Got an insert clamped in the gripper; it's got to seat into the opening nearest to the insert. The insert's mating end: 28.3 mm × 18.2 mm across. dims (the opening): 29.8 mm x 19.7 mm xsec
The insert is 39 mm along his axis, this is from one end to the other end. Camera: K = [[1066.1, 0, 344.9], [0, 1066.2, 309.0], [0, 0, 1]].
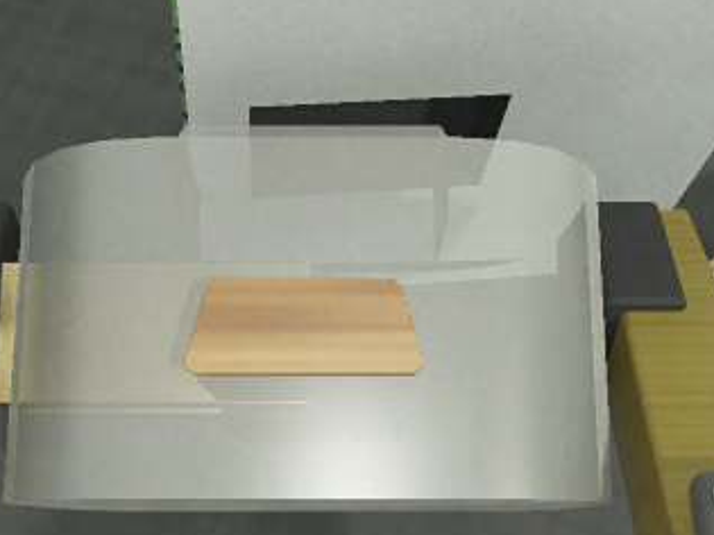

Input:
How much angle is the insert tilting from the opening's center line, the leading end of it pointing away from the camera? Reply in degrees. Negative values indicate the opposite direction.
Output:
-12.1
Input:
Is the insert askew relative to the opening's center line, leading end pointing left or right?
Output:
right
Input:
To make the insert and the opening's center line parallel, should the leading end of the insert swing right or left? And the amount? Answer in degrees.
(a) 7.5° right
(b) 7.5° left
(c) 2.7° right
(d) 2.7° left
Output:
b
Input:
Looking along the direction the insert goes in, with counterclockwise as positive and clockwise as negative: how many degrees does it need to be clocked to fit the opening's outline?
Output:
-5.3°
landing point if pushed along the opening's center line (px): (311,128)
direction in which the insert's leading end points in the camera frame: [0.00, -0.98, 0.21]
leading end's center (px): (314,154)
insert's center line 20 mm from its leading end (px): (313,327)
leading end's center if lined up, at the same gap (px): (377,174)
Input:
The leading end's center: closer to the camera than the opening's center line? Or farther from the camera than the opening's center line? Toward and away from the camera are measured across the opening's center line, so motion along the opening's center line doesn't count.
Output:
closer
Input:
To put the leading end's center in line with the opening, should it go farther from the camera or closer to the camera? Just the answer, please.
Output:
farther
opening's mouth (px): (374,149)
